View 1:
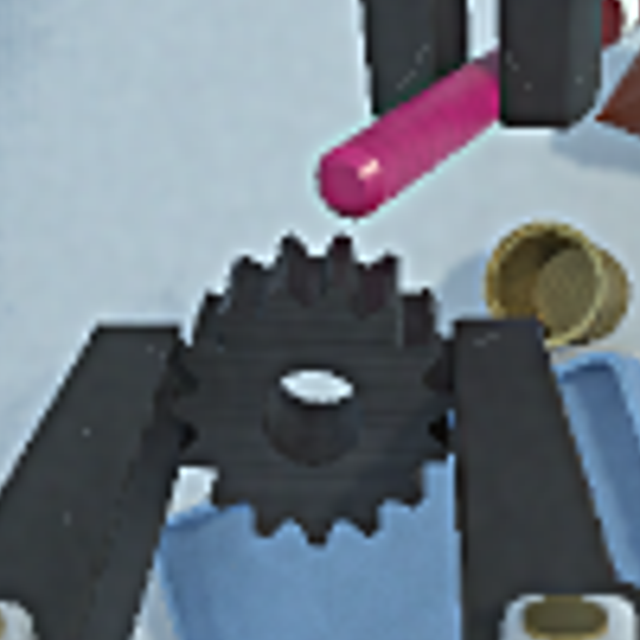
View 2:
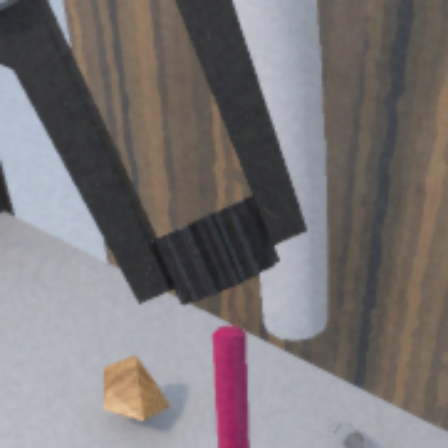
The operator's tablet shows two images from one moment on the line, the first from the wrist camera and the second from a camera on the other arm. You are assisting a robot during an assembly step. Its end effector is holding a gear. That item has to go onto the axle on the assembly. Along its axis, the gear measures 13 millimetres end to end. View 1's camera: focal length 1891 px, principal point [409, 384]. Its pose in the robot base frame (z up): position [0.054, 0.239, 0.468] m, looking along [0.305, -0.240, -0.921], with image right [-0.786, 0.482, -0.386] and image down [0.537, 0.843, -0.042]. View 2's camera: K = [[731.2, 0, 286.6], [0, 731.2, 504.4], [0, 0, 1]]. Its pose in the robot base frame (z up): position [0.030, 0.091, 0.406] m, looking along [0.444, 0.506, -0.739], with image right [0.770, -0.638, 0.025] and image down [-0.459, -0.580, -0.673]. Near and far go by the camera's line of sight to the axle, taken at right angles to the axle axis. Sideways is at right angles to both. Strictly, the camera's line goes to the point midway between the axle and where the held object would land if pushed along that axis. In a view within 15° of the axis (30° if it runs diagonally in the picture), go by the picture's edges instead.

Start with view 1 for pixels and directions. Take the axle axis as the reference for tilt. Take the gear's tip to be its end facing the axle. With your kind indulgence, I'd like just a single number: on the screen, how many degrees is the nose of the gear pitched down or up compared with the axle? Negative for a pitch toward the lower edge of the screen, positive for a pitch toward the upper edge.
+13°
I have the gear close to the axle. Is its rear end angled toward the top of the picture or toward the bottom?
Bottom
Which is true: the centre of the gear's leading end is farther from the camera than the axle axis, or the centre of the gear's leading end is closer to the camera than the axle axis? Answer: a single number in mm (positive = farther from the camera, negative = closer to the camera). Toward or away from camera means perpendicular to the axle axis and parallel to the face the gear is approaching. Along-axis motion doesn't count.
7.7
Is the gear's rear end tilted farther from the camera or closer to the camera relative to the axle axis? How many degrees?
18° closer
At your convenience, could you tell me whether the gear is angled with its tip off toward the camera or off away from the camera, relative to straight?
Away
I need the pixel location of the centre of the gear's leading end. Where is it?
[320, 357]
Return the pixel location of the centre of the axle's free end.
[343, 186]
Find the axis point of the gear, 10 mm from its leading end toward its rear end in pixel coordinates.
[314, 405]
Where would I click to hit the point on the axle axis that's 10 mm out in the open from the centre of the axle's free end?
[291, 222]
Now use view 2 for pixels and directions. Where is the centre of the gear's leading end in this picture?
[230, 282]
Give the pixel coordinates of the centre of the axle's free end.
[228, 327]
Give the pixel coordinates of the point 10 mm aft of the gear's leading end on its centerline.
[208, 232]
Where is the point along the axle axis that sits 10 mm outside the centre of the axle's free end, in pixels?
[226, 271]
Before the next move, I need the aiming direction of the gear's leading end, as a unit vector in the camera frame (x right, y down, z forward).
[0.38, 0.84, 0.39]
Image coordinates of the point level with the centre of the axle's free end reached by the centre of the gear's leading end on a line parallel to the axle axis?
[231, 315]
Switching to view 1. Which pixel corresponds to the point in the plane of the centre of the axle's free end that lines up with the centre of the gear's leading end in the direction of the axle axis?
[352, 330]
